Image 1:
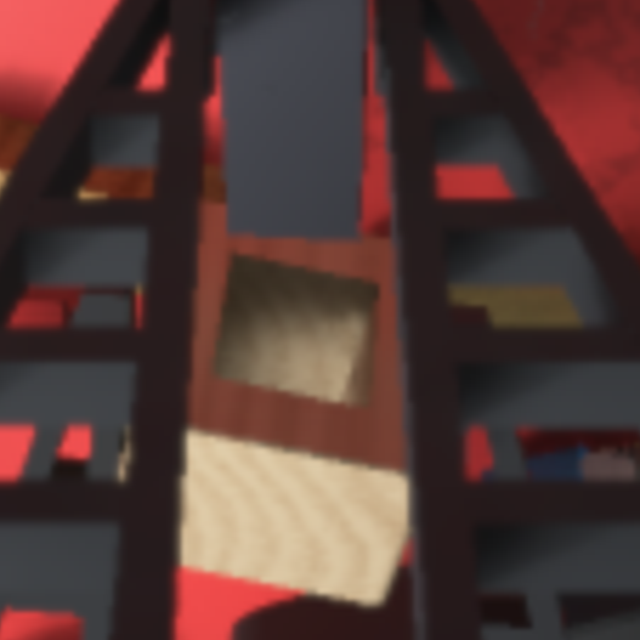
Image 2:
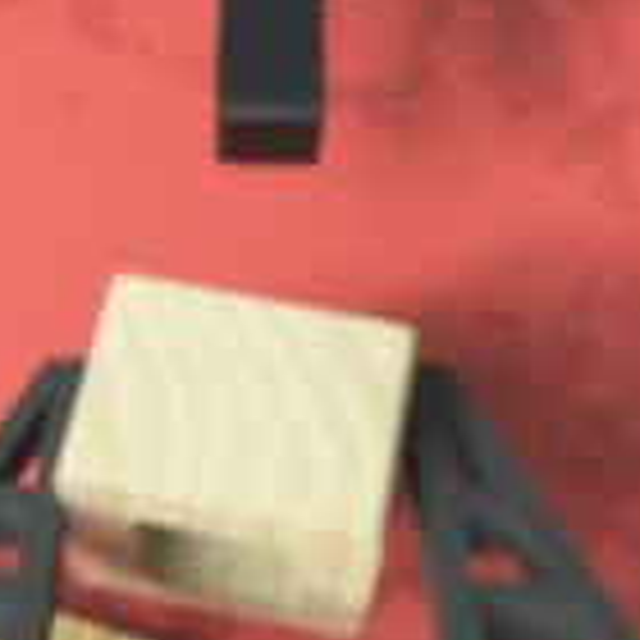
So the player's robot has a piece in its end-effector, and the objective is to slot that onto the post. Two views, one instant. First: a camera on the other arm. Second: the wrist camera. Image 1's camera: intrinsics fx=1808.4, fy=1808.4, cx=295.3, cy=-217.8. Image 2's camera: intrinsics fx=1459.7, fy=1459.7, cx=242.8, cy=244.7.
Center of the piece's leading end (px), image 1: (298, 327)
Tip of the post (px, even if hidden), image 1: (298, 194)
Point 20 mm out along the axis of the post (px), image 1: (299, 331)
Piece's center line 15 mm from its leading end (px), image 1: (270, 420)
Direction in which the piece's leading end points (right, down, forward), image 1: [0.19, -0.82, -0.55]
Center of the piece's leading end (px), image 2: (262, 367)
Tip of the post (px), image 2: (268, 143)
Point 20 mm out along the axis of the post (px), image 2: (268, 313)
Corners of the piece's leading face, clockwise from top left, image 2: (114, 270), (419, 327), (389, 452), (131, 401)
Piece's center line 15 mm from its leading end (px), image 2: (231, 505)
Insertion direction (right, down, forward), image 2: [0.01, -0.89, 0.46]
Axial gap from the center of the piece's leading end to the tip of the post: 24.4 mm
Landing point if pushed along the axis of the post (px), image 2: (263, 161)
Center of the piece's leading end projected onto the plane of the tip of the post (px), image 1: (296, 163)
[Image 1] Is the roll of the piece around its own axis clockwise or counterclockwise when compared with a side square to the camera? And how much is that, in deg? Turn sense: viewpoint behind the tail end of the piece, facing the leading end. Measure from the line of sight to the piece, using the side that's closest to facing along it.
8.0° clockwise
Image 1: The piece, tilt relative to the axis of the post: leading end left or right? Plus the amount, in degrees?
11.5° right
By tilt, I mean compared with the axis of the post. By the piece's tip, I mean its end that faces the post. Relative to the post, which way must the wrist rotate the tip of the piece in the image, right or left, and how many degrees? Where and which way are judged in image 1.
Left, 11.5 degrees
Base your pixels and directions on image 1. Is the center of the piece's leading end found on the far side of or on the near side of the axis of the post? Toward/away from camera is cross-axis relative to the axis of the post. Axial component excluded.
Far side
